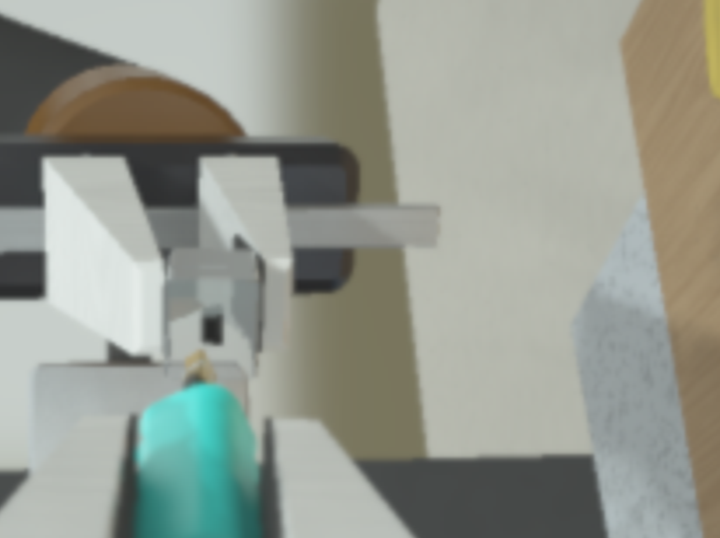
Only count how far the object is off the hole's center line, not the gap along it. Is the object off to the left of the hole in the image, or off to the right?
It's off to the left.

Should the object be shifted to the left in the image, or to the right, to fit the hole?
It should be shifted to the right.

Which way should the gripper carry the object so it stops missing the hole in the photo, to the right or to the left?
It should carry it to the right.

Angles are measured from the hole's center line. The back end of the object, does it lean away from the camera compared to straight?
Yes

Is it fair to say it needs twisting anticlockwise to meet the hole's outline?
No

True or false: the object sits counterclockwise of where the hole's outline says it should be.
True.

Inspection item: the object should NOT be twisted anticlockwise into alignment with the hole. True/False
True

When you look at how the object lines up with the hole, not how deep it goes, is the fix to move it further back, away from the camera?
Yes

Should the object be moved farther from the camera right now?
Yes
